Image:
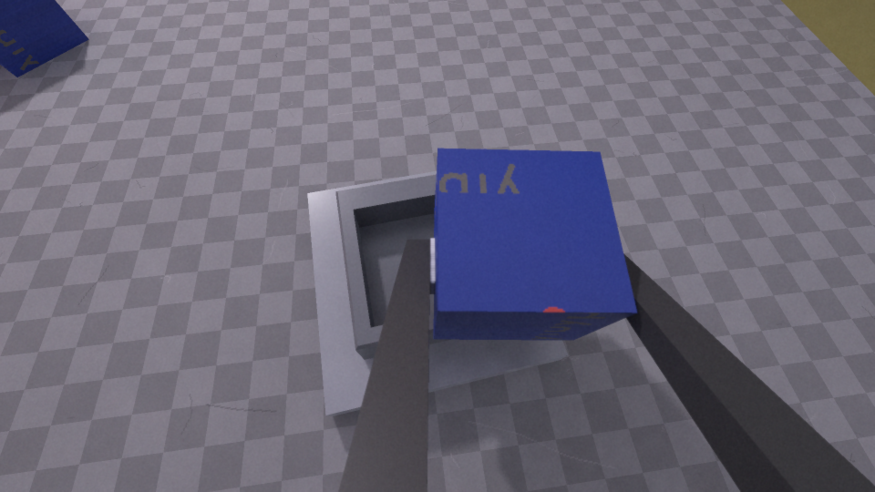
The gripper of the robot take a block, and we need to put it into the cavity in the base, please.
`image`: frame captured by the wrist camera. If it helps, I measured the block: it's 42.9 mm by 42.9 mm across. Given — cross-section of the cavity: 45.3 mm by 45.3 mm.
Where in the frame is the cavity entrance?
[425, 250]

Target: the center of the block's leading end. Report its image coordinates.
[498, 273]

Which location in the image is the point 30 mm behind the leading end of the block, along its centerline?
[521, 234]

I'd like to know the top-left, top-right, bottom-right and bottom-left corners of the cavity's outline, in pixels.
[353, 209], [470, 188], [506, 297], [370, 327]

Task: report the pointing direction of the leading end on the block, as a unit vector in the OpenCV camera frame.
[-0.03, 0.41, 0.91]

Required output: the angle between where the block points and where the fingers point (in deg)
54°

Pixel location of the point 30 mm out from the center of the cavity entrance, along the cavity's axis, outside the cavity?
[424, 203]

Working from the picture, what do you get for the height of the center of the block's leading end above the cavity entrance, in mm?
4.0 mm

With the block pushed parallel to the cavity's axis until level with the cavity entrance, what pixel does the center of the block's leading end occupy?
[496, 278]

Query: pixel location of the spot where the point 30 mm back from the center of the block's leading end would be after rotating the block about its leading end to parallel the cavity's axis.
[519, 228]

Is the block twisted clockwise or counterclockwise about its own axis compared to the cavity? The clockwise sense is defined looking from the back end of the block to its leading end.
clockwise

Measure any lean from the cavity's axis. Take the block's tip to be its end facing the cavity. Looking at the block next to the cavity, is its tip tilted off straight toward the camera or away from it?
Its tip is tilted off away from the camera.

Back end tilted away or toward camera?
toward

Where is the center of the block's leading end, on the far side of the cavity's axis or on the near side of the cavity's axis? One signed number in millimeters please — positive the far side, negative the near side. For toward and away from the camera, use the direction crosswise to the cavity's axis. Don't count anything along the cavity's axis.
-4.9

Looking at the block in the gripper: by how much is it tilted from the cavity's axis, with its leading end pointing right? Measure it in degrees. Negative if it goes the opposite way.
-1

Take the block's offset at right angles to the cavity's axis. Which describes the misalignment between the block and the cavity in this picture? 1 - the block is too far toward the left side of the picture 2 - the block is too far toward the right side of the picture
2

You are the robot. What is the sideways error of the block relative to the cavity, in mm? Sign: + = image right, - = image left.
+25.9 mm

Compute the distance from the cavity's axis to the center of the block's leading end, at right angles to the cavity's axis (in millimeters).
26.4 mm
